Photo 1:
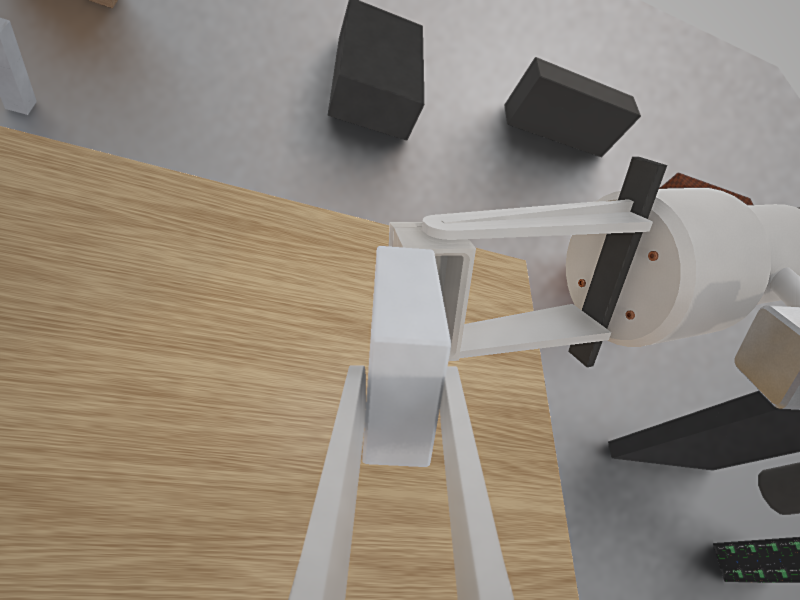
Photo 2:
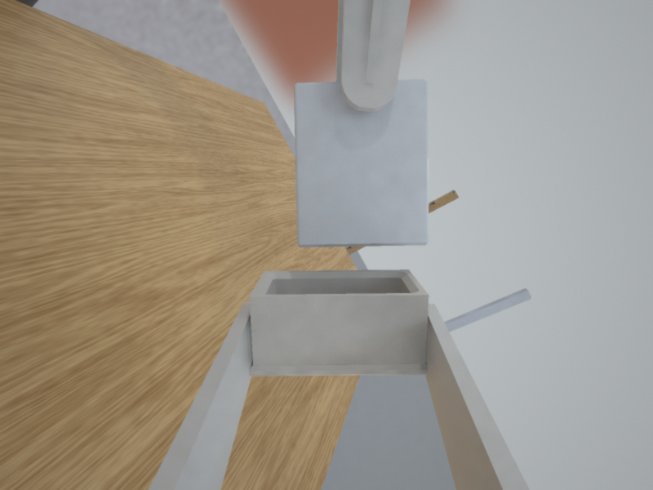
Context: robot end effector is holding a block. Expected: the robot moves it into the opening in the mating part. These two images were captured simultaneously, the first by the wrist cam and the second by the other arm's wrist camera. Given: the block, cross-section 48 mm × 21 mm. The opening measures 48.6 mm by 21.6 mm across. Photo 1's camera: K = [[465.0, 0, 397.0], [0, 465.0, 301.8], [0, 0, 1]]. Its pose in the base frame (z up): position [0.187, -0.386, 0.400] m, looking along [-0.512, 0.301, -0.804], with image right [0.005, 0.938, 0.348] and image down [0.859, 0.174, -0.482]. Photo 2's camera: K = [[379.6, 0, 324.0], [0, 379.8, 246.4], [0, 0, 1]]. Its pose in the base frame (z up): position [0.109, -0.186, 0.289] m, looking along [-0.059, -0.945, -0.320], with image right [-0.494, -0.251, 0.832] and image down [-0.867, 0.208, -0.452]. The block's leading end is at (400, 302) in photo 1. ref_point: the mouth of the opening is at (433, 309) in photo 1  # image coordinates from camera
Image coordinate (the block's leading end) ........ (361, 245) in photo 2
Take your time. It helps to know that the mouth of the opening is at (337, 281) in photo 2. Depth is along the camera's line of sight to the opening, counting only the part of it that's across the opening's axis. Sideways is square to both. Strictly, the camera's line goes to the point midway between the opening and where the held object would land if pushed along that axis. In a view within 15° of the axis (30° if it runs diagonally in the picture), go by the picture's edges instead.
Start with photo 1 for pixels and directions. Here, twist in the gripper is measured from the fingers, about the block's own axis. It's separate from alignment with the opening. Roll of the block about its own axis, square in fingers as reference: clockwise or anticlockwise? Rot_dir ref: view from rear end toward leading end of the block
clockwise
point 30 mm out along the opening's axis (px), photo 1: (453, 351)
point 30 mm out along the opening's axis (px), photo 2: (337, 195)

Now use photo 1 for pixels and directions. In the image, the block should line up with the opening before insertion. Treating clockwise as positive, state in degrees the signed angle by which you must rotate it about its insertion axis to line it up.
-1.6°

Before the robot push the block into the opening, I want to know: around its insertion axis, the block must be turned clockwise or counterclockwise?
Counterclockwise
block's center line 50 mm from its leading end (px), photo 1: (402, 388)
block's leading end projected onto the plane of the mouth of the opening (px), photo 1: (395, 291)
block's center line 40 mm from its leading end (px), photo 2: (359, 141)

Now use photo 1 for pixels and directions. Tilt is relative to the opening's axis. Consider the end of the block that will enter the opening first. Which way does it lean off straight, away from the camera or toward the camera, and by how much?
Away from the camera, 3.5°

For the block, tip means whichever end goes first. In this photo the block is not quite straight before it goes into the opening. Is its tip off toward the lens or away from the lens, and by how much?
Away from the lens, 3.5°
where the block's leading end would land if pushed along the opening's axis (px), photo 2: (360, 268)

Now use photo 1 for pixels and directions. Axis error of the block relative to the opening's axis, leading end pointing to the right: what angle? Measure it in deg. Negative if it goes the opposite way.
9.0

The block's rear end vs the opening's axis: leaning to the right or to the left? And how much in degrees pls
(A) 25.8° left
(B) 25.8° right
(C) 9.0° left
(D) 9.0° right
C
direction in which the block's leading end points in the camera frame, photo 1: [-0.01, -0.51, 0.86]

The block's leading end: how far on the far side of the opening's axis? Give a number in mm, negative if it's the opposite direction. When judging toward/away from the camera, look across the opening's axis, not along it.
-16

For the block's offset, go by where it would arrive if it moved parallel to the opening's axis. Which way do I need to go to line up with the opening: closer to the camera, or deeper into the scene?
Deeper into the scene.
